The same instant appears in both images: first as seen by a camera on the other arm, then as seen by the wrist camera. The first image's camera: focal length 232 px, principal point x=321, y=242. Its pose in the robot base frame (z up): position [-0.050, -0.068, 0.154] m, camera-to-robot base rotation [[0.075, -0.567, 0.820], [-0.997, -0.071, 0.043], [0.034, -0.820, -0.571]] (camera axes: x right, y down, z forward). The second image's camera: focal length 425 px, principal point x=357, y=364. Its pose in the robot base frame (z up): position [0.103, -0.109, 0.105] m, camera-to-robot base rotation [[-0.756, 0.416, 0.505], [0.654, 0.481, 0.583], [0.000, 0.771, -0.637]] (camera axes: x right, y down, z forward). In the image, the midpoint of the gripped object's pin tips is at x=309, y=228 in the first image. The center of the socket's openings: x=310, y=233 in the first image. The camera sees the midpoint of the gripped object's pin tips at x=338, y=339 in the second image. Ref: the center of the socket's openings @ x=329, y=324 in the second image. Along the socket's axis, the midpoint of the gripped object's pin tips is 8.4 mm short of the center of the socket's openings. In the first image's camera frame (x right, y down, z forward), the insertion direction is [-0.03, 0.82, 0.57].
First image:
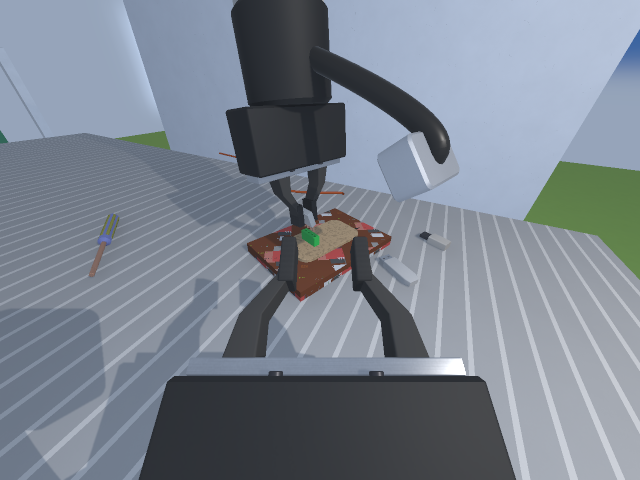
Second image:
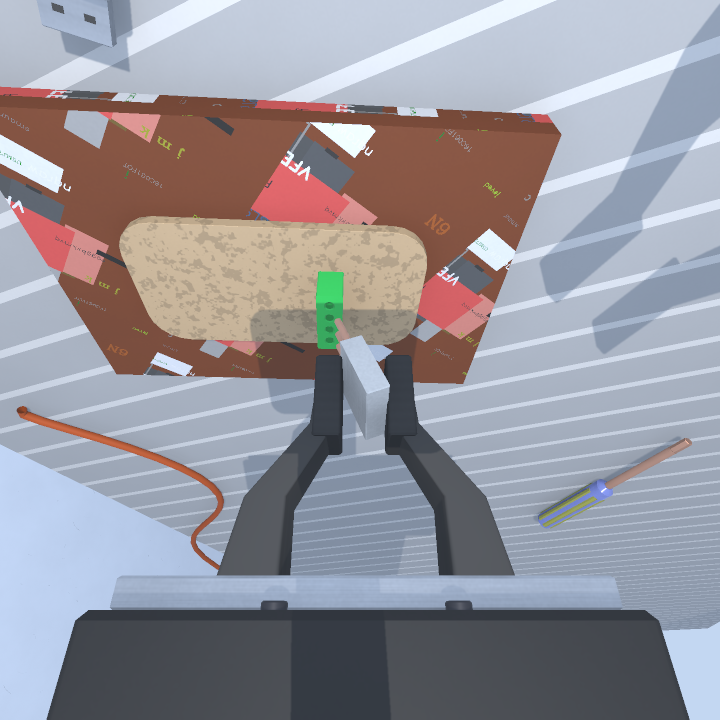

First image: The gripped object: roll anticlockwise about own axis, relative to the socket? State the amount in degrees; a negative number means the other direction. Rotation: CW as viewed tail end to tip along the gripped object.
3
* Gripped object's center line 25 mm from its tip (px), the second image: x=371, y=403
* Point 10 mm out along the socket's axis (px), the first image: x=310, y=225
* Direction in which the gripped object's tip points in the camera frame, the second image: [-0.37, -0.70, 0.61]
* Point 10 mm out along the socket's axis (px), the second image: x=328, y=348

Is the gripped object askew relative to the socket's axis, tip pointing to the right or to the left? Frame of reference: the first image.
Right

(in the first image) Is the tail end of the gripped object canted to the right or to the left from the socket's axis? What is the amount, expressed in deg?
Left, 15°
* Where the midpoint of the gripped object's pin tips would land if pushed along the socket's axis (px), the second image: x=339, y=319

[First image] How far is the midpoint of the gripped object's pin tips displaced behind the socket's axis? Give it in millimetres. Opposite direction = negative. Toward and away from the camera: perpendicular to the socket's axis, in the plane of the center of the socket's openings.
-3.6

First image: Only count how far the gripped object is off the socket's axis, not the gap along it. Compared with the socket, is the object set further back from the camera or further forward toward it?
Further forward
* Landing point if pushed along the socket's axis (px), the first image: x=309, y=234

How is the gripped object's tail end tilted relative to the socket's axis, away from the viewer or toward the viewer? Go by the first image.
Toward

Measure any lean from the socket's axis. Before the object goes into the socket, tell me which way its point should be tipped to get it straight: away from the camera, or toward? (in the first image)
Toward

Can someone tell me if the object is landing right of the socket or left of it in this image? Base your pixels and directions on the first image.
It's landing left of it.

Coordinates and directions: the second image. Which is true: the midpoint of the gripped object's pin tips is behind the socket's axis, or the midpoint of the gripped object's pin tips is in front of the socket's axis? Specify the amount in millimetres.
In front, 2.2 mm

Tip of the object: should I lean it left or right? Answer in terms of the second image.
Right.
